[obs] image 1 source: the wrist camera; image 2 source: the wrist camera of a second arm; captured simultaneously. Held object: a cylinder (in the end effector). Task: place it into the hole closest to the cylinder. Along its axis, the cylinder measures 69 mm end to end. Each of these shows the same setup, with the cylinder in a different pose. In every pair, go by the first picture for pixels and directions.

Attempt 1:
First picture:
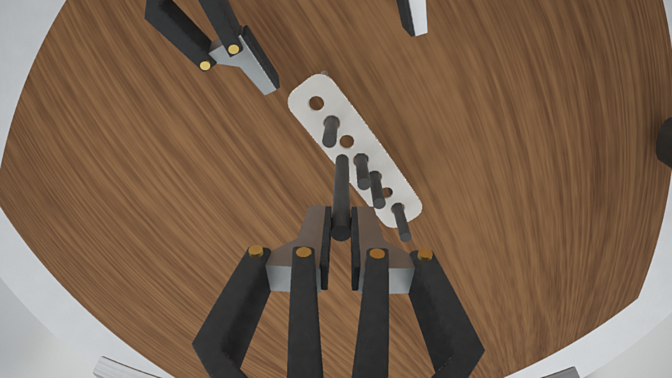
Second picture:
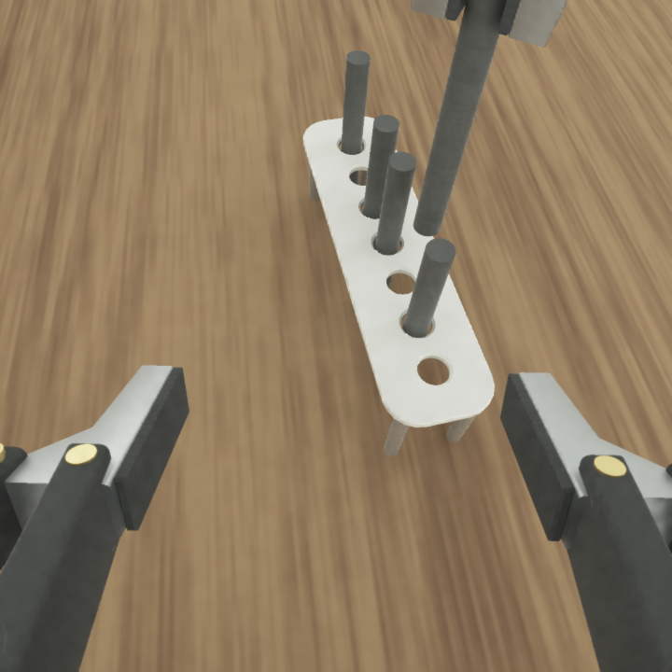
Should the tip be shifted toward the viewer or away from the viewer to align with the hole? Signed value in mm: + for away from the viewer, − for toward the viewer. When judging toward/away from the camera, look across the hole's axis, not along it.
-2.4
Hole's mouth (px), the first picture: (346, 142)
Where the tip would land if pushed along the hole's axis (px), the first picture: (342, 145)

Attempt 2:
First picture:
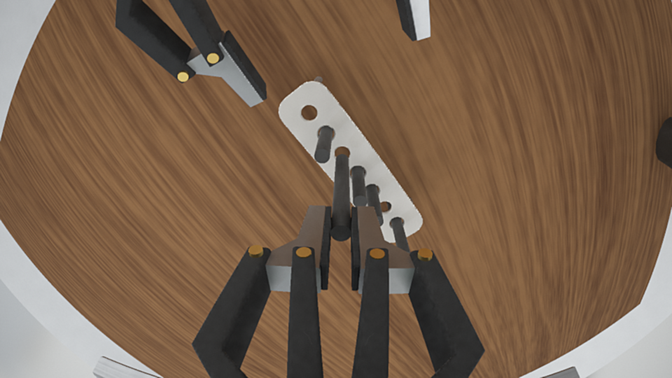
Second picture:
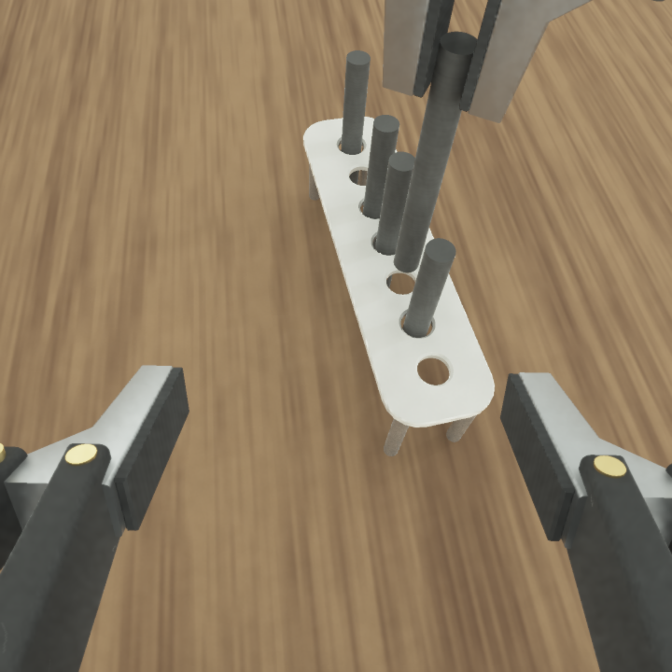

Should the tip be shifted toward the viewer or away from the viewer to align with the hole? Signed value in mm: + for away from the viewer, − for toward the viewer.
0.0
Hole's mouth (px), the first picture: (342, 154)
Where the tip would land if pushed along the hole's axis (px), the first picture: (342, 154)

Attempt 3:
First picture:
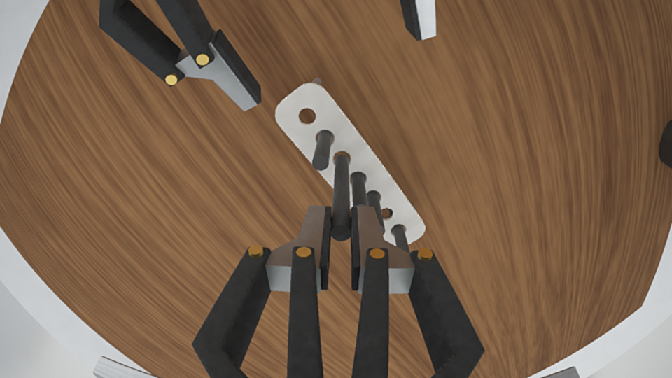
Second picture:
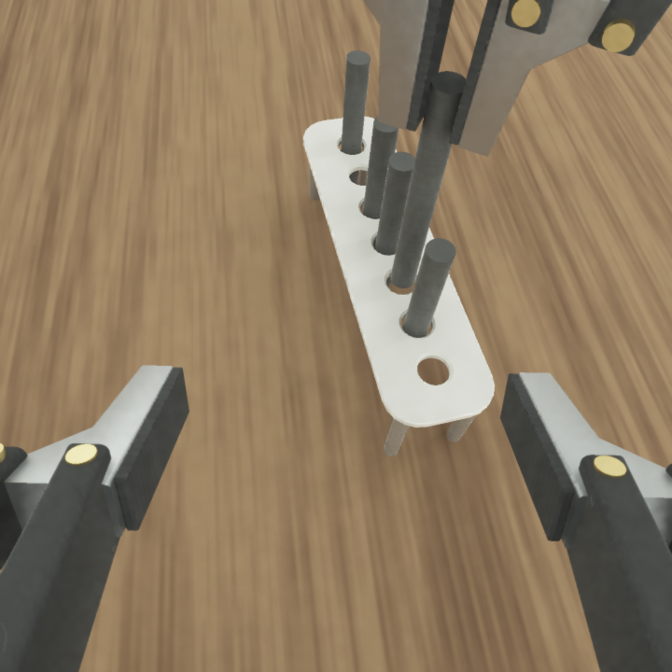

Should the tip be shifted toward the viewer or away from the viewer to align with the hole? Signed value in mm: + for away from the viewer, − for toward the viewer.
-0.5
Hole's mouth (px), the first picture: (341, 159)
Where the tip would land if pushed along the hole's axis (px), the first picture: (341, 160)

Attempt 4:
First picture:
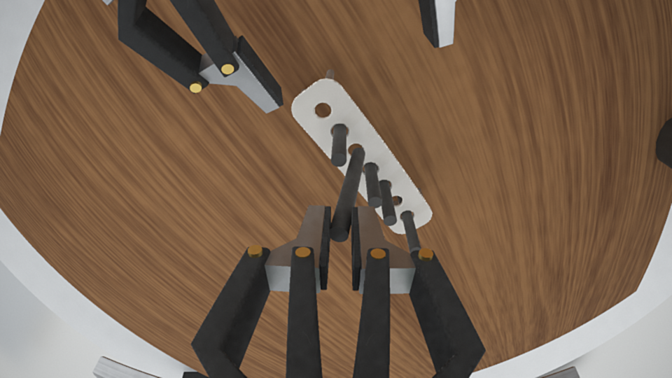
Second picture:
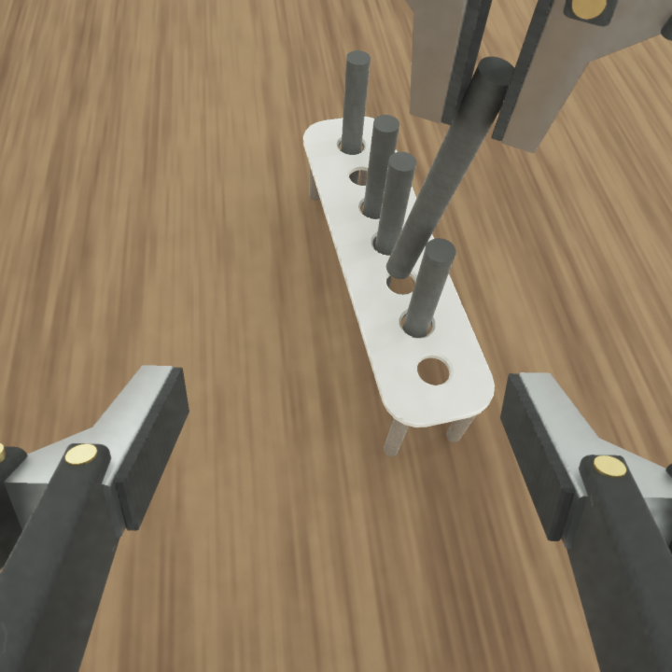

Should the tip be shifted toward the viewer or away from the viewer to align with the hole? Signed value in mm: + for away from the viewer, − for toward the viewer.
3.5
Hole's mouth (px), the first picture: (355, 151)
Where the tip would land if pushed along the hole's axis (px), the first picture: (358, 145)
